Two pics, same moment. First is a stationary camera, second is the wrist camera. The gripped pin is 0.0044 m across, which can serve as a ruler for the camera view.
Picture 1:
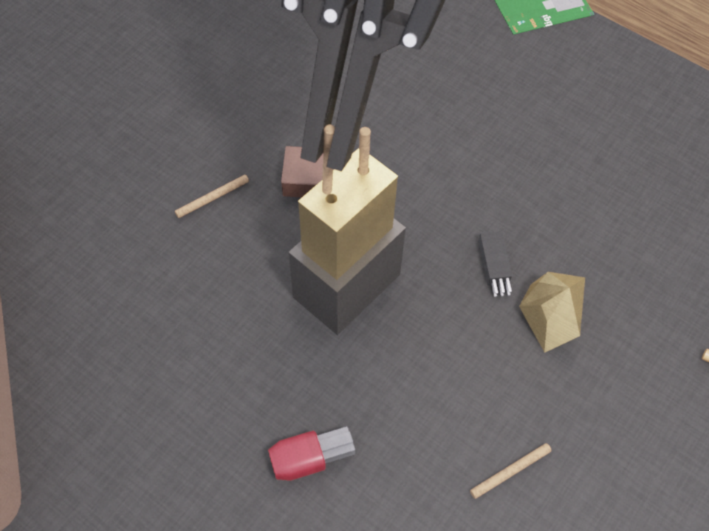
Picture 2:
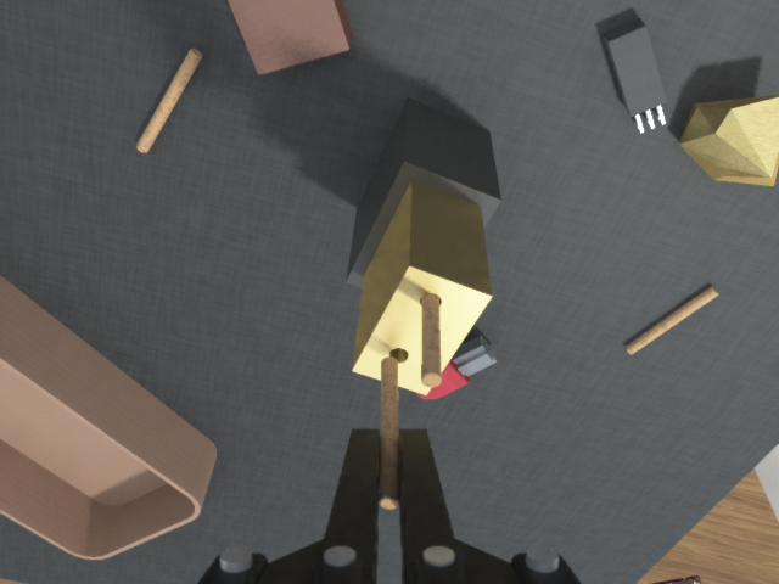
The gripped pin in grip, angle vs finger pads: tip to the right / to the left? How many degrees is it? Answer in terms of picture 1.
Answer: 0°

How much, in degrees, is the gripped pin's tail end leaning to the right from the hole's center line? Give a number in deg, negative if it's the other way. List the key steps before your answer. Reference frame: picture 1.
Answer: Tip at (327,190)
30 mm back along its center line: (329,149)
If it were straight, that would be at (326,147)
The difference has a component of 2.9 px to the right
At about 2.53 px/mm, that's 2.9 / 2.53 = 1.1 mm
Its tail end leans asin(1.1 / 30) = 2° that way, so its tip points to the left
Answer: 2

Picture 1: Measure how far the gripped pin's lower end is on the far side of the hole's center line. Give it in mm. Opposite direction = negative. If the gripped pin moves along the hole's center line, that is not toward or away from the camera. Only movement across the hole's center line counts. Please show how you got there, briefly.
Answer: Picture 1: tip at (327,190), hole at (331,198)
Picture 2: tip at (389,362), hole at (398,355)
Let g be the gap along the axis, d the offset away from picture 1's camera, and s the offset to the right in picture 1
s ≈ -1.8 mm
In picture 1 it looks 3.4 mm out along the axis: 0.55 g + 0.83 d = 3.4
In picture 2 it looks 1.8 mm out along the axis: 0.69 g - 0.67 d - 0.28 s = 1.8
Solving: g = 3.6 mm, d = 1.7 mm
Answer: 1.7

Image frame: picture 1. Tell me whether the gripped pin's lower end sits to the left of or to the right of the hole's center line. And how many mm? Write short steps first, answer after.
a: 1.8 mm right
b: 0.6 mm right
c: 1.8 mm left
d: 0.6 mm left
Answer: Tip at (327,190), hole at (331,198)
Gap along the axis ≈ 3.5 mm
Pushed straight in, it lands at (327,195)
Its miss has a component of 4.3 px to the left
Scale that way ≈ 2.35 px/mm
Offset = 4.3 / 2.35 = 1.8 mm
Answer: c
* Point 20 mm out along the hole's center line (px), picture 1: (331,171)
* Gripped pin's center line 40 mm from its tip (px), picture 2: (389,491)
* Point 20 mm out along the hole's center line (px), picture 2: (396,412)
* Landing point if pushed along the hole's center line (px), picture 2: (390,352)

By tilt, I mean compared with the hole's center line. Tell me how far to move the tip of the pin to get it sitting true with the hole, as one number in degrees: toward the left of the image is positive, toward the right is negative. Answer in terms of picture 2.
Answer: -2°

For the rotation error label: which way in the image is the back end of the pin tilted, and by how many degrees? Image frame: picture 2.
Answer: Right, 2°

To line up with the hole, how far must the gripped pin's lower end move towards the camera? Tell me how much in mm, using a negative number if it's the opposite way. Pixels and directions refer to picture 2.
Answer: -0.8

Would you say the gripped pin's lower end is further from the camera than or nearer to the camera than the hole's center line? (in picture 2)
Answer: Nearer
